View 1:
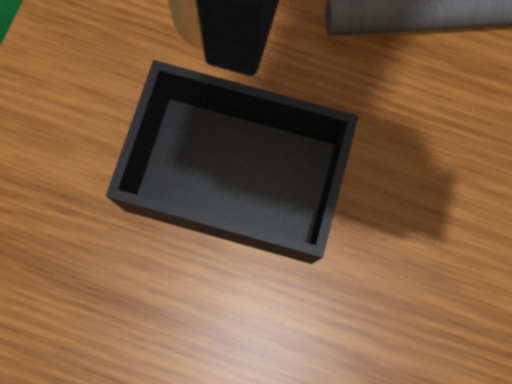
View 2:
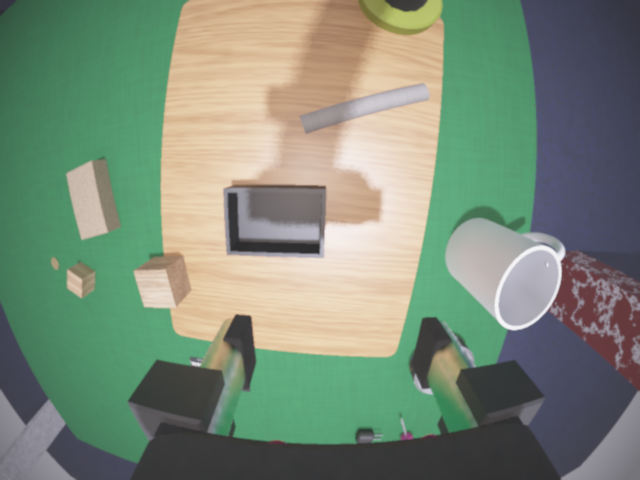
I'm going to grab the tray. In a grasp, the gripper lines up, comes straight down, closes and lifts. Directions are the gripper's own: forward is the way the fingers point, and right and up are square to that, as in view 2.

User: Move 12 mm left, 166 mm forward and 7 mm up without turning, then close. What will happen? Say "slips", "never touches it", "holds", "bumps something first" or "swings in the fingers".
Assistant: holds

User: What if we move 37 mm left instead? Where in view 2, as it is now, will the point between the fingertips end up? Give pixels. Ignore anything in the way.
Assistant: [251, 340]

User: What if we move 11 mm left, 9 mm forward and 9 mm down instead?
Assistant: [312, 347]
